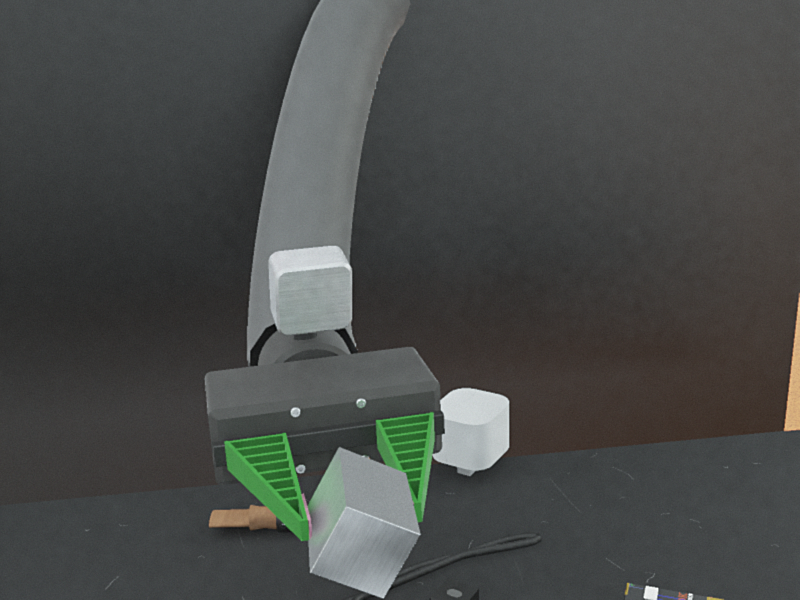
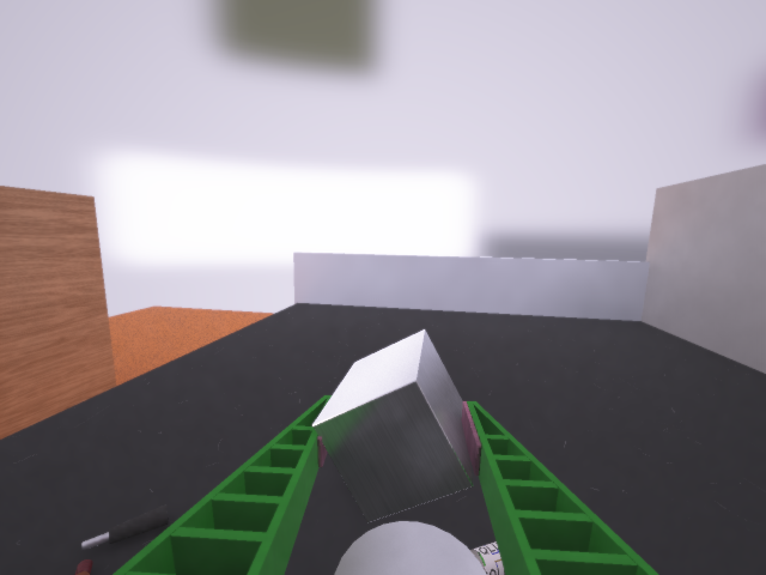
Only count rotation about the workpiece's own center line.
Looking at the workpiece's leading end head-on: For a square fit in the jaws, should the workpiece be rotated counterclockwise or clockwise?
counterclockwise
